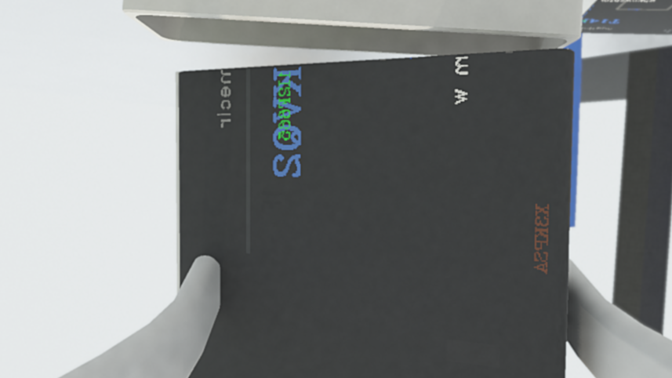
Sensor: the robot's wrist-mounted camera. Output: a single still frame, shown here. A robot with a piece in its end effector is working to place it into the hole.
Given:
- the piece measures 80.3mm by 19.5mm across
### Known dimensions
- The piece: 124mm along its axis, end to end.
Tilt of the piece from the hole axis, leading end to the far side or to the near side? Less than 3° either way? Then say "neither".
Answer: neither
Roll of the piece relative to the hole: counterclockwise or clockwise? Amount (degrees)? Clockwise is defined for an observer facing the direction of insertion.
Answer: counterclockwise, 21°
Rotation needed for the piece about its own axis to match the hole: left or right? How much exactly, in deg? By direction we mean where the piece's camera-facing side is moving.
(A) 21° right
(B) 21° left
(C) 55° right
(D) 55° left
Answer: A
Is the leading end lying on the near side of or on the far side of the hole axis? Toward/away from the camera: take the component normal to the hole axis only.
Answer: far side
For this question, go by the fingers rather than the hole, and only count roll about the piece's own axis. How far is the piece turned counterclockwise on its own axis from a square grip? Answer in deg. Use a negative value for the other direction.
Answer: 22
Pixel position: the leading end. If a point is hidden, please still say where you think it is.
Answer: (363, 68)
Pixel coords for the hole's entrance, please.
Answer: (351, 39)
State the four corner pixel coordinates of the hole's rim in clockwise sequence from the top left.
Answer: (129, 13), (572, 38), (535, 61), (165, 40)
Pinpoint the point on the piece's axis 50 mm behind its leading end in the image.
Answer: (361, 308)
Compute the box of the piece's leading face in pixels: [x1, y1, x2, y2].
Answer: [172, 46, 575, 82]
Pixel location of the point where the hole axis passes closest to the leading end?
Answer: (349, 65)
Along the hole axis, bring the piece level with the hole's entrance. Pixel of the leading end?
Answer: (364, 43)
